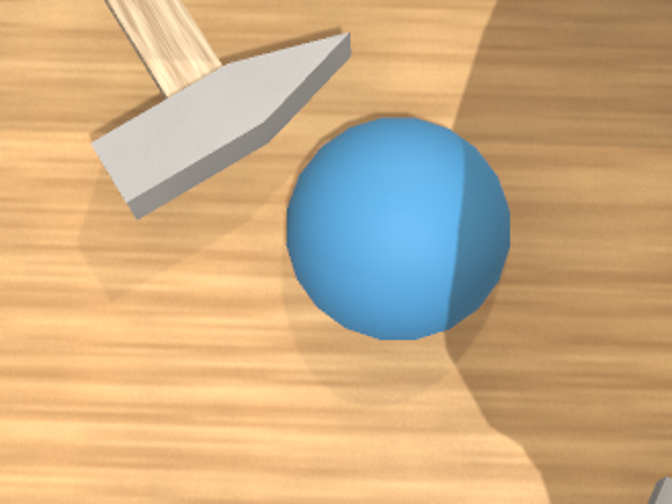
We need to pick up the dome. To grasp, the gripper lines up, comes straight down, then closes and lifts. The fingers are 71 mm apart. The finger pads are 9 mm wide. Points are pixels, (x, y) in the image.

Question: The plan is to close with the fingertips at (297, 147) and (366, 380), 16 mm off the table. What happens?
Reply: It slips out as the fingers close.
